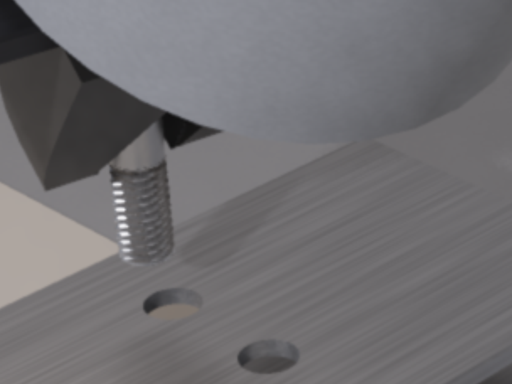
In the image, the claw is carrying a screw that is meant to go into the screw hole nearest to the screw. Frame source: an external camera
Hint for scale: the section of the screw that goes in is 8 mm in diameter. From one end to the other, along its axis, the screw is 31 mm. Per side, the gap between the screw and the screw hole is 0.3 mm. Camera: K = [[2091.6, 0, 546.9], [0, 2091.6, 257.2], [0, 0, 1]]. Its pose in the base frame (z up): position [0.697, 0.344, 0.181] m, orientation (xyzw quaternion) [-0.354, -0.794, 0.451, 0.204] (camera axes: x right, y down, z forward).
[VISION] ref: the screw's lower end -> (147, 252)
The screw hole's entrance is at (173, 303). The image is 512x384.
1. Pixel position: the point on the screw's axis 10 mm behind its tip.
(140, 190)
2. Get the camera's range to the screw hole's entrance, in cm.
30.4 cm
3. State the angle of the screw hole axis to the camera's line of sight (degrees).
58.6
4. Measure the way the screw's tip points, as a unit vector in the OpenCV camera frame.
[0.00, 0.86, 0.51]
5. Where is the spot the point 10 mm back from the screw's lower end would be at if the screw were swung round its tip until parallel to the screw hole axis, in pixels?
(140, 190)
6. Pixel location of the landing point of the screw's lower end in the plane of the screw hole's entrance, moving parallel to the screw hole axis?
(153, 309)
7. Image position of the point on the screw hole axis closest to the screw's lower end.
(167, 247)
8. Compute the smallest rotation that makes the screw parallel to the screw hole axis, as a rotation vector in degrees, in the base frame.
[0, 0, 0]
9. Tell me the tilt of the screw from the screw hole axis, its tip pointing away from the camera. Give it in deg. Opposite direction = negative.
0.0
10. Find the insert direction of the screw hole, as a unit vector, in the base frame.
[0.00, 0.00, -1.00]
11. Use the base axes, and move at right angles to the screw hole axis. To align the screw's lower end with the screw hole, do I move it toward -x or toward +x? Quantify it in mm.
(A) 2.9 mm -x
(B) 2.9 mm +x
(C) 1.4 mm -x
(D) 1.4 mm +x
A
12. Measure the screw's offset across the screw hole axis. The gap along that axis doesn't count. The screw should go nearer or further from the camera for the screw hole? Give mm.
Further, 0.9 mm.
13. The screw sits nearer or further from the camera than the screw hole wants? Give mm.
Nearer, 0.9 mm.
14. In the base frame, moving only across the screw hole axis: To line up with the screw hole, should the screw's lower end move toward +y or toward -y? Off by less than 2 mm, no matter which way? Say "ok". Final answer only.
ok
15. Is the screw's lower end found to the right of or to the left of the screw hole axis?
left
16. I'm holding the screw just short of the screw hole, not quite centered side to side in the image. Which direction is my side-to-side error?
Leftward.
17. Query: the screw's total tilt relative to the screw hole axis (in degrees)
0.0
